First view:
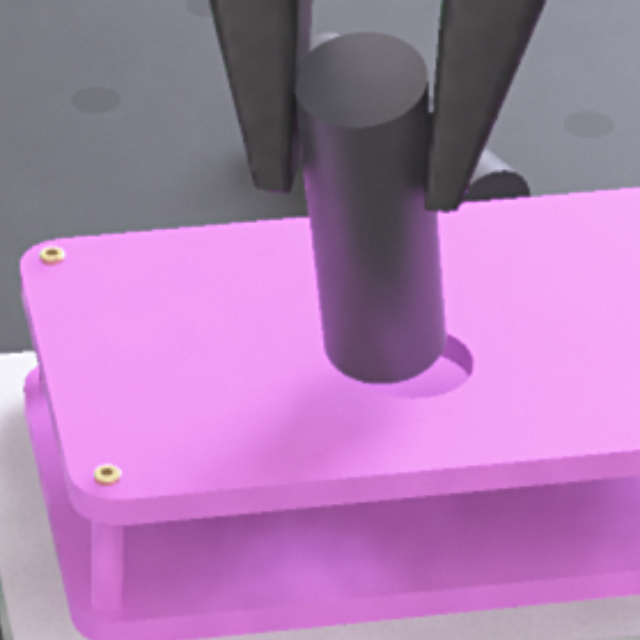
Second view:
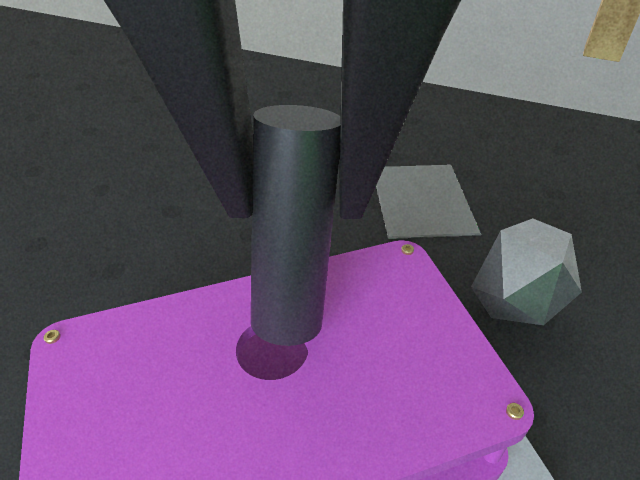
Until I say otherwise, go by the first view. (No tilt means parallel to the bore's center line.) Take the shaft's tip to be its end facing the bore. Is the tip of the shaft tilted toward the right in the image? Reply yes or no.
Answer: yes
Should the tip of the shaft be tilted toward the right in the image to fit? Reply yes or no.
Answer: no
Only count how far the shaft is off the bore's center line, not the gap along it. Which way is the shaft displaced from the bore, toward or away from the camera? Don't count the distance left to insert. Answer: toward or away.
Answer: toward
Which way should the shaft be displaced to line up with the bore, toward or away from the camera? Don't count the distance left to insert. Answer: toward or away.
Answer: away
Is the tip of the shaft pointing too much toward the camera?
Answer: No
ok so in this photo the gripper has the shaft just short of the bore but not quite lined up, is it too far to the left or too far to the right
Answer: too far to the left
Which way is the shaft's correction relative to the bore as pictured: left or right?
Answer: Right
